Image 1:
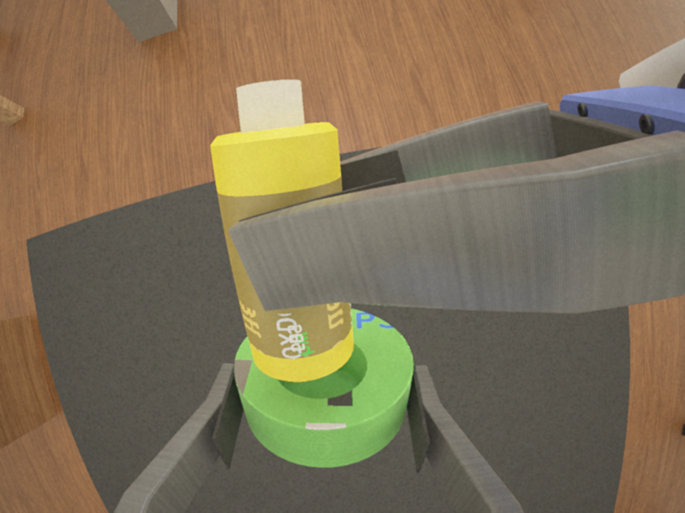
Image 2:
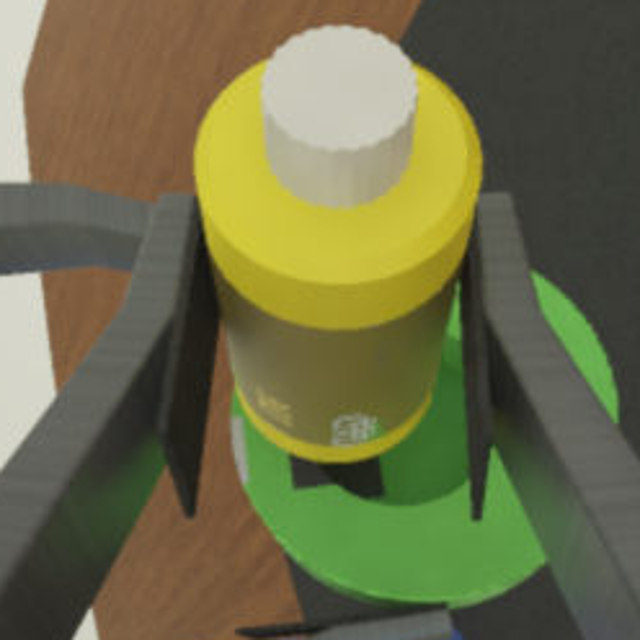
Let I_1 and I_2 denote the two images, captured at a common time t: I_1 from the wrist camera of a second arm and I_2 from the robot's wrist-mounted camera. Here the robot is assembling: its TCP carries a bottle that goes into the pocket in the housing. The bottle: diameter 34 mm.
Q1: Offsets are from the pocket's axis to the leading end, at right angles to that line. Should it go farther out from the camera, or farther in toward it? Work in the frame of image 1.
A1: Farther out from the camera, 10.1 mm.

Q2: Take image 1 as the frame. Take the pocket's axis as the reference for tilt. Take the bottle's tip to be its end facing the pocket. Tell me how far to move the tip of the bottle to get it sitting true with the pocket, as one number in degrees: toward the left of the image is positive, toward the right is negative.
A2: 4°

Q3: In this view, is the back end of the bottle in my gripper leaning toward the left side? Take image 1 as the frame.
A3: Yes

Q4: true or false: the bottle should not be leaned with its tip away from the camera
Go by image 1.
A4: false

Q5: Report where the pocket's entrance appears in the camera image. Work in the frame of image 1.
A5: (320, 363)

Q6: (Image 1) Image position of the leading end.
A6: (303, 351)

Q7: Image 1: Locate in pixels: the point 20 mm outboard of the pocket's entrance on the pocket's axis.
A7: (318, 323)

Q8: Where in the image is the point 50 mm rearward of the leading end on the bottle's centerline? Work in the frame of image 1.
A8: (282, 207)

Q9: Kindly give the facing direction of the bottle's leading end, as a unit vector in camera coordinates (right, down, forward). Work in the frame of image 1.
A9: [0.07, 0.92, 0.39]

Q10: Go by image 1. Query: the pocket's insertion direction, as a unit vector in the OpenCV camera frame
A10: [0.00, 0.89, 0.45]

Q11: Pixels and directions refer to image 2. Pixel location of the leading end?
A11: (334, 373)

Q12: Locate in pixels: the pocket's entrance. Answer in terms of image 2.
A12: (400, 412)

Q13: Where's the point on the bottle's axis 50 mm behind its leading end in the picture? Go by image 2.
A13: (337, 237)

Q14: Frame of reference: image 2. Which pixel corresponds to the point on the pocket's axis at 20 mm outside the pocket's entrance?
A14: (401, 382)

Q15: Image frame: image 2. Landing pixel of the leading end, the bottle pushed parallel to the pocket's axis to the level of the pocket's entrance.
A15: (339, 397)

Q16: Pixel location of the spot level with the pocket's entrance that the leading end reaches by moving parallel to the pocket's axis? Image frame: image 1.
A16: (306, 383)

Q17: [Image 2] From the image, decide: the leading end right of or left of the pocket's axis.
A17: left
